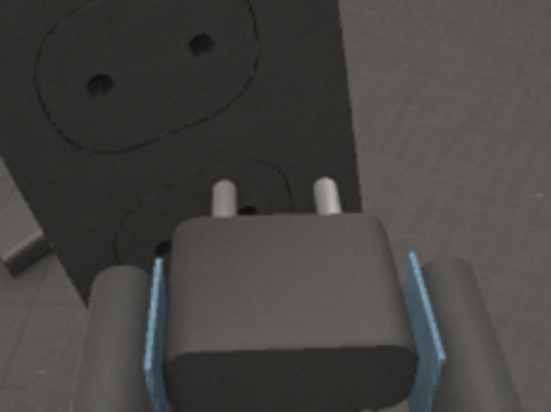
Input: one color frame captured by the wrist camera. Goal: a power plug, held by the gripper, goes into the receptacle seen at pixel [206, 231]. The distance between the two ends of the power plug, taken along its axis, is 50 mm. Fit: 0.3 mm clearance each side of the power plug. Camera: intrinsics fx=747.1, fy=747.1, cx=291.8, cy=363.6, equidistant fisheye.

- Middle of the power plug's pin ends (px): (274, 187)
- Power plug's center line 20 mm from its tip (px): (280, 251)
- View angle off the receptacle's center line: 45 deg
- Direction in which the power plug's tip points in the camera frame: [-0.06, -0.72, 0.69]
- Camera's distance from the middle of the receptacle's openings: 16.1 cm
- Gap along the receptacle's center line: 13 mm
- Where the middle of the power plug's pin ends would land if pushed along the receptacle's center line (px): (250, 151)
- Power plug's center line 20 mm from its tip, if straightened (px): (318, 255)
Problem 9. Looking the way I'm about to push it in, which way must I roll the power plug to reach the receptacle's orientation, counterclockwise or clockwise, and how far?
Counterclockwise, 12°.
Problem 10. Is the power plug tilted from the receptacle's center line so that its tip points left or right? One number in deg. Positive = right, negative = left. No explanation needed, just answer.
16
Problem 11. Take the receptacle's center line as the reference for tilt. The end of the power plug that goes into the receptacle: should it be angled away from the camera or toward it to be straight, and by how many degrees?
Toward the camera, 13°
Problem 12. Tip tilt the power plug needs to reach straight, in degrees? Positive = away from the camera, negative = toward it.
-13°
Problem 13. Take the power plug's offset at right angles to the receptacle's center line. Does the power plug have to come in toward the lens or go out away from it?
out
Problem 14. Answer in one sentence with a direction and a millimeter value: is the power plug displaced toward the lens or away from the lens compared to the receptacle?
It is displaced 14 mm toward the lens.
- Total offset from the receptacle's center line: 21 mm
